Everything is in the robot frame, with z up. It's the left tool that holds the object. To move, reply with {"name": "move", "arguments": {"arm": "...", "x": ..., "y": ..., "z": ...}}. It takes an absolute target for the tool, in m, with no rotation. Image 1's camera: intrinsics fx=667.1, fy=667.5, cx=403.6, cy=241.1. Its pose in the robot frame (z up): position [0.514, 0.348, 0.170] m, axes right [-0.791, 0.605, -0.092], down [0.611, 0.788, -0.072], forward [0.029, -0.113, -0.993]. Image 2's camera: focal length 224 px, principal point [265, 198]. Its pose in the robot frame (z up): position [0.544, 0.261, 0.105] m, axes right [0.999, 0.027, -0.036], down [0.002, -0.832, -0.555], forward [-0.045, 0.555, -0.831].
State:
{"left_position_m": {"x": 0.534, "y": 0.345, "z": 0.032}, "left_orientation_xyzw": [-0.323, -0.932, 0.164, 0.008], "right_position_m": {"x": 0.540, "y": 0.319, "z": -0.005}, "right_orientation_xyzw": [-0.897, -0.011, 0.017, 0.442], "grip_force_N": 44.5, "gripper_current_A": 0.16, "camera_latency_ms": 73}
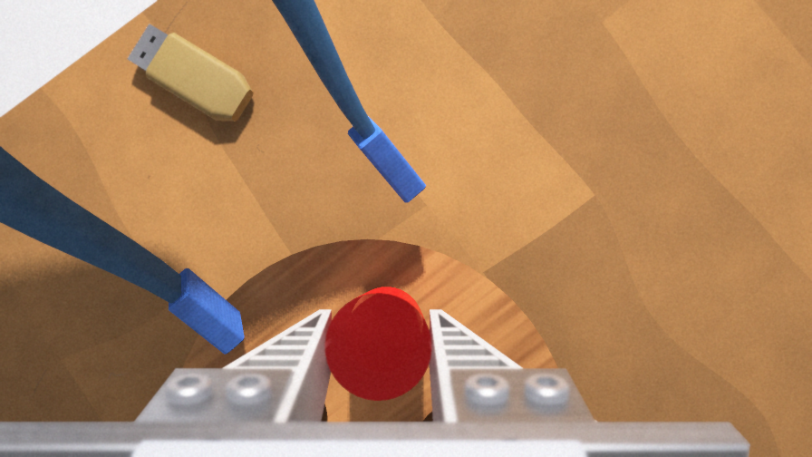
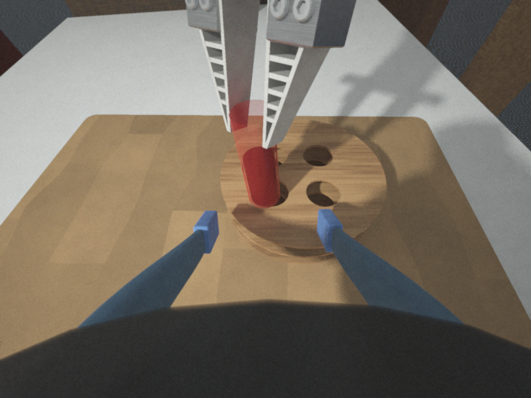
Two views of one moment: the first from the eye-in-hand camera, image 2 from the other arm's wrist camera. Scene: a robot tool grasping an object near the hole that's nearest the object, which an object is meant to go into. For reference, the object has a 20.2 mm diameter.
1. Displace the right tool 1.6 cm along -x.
{"name": "move", "arguments": {"arm": "right", "x": 0.524, "y": 0.319, "z": -0.005}}
